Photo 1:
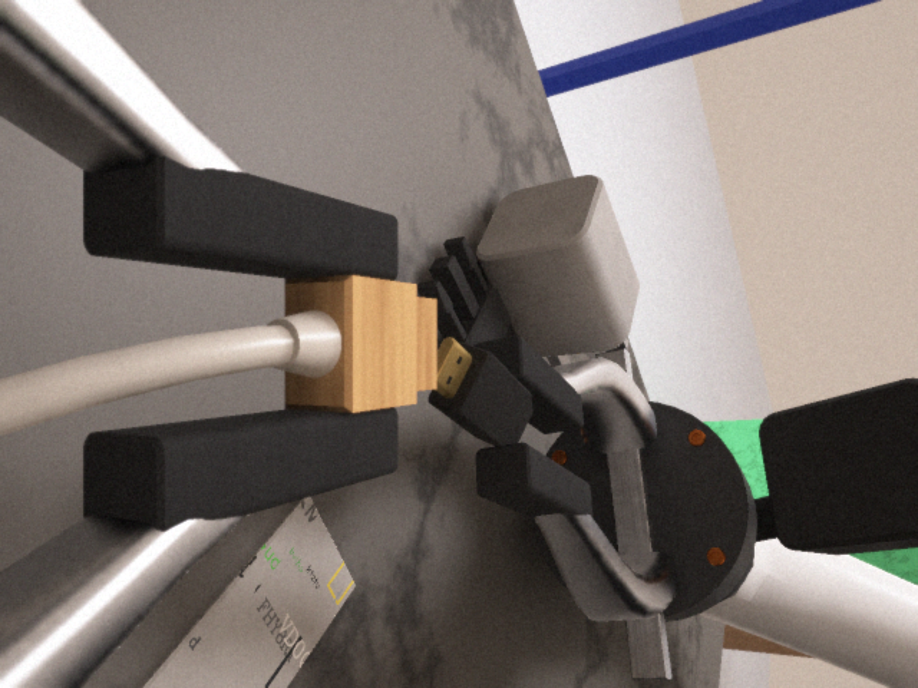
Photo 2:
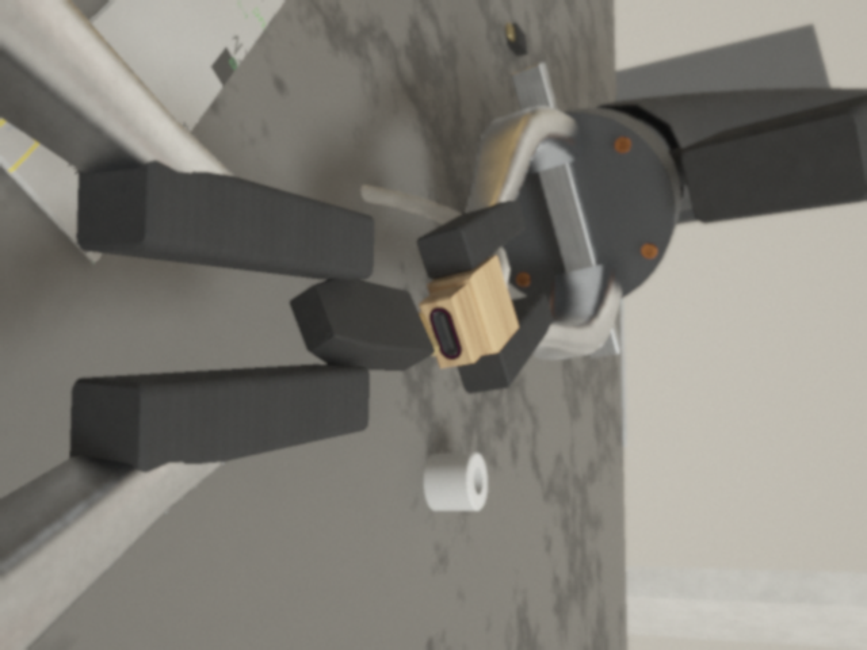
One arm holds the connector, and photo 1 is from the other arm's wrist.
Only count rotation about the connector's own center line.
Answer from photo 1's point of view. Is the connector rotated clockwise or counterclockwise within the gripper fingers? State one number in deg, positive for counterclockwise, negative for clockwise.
-30

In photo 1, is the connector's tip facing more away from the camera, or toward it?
Toward

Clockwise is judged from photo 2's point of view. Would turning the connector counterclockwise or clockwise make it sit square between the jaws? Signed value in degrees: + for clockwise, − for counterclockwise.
30

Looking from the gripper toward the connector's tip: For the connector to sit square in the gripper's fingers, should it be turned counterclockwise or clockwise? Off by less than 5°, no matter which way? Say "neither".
Clockwise

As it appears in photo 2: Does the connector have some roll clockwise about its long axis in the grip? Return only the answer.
No
